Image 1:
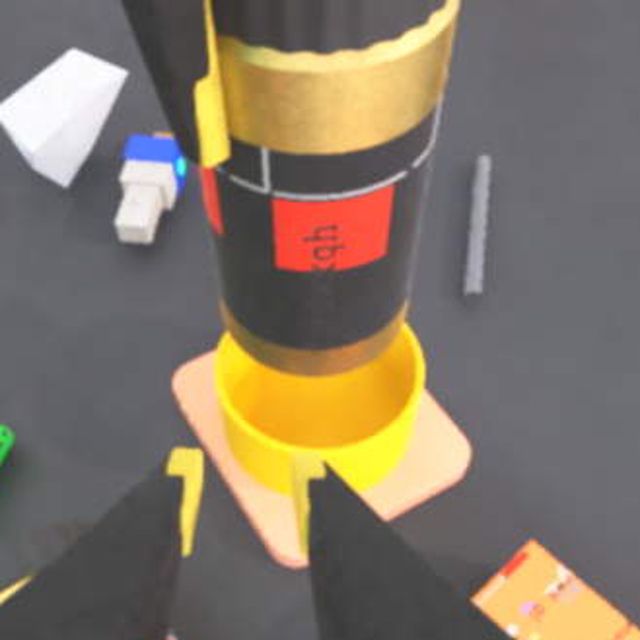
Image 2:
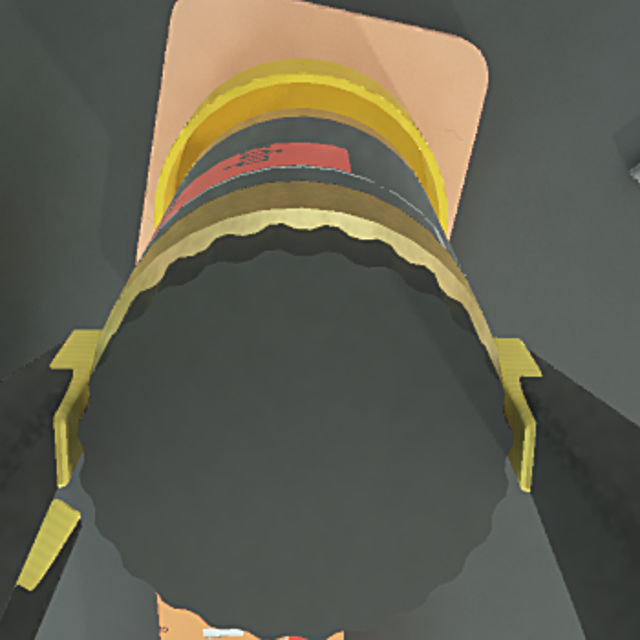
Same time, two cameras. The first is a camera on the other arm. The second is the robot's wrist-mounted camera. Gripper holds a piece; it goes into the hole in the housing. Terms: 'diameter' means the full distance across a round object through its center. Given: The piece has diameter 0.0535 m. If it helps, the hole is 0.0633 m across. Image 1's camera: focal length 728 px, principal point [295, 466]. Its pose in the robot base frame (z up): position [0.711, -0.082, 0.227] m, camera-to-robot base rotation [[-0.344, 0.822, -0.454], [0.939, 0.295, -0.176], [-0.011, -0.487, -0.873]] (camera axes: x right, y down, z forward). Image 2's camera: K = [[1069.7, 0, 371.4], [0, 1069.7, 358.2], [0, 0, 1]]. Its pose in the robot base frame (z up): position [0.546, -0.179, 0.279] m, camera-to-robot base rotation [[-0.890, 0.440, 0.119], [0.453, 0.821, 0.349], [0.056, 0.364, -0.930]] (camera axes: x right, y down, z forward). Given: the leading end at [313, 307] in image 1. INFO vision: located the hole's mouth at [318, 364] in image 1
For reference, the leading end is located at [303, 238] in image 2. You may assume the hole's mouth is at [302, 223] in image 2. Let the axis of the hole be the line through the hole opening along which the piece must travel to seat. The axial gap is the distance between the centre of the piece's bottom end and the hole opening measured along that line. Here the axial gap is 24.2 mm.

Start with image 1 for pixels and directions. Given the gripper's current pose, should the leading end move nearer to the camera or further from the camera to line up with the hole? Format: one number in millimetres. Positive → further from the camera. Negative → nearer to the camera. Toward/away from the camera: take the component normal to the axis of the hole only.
-2.4
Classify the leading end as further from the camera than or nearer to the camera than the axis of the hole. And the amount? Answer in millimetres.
2.4 mm further
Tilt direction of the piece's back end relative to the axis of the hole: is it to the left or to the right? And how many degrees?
0°
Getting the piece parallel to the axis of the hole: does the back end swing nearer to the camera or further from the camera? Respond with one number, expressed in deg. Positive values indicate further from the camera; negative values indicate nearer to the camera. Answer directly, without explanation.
0
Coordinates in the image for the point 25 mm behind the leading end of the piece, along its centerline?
[314, 243]
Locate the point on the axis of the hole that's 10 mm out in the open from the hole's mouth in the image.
[319, 344]
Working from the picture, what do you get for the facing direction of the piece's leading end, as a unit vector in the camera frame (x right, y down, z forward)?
[0.02, 0.49, 0.87]
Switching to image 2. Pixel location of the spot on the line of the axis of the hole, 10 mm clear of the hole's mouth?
[302, 235]
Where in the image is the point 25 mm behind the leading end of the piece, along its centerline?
[302, 272]
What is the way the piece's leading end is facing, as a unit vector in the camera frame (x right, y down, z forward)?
[-0.05, -0.36, 0.93]
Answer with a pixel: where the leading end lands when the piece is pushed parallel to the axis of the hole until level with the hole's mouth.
[303, 210]
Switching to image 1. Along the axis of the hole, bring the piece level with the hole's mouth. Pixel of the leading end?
[313, 358]
